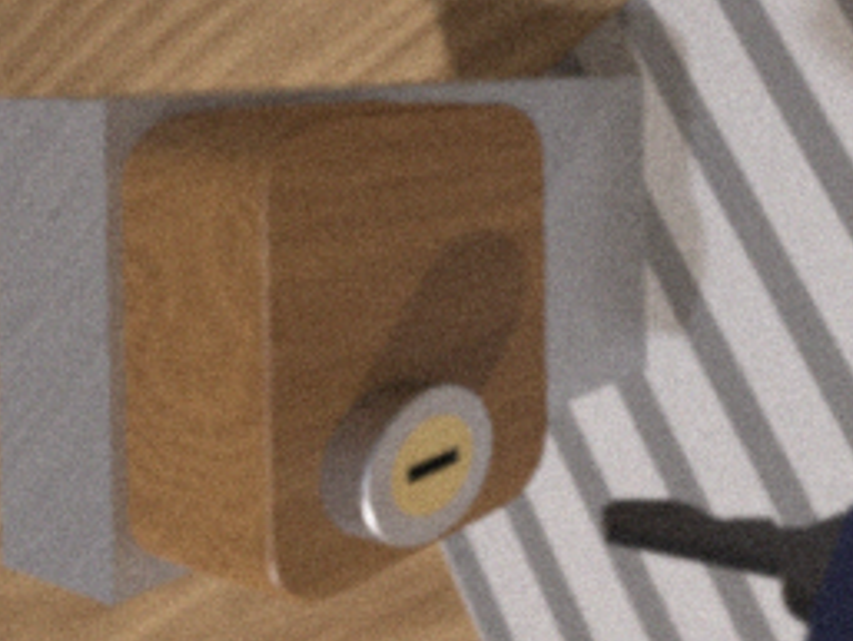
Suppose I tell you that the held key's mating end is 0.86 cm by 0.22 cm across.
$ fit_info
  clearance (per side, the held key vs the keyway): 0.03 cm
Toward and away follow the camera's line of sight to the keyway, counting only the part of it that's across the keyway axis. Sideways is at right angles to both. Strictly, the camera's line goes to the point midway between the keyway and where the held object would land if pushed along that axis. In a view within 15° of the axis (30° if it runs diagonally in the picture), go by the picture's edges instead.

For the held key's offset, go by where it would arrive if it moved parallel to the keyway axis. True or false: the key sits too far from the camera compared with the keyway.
False
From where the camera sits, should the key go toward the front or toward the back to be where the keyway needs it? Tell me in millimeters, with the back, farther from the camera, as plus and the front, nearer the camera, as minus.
+22.3 mm
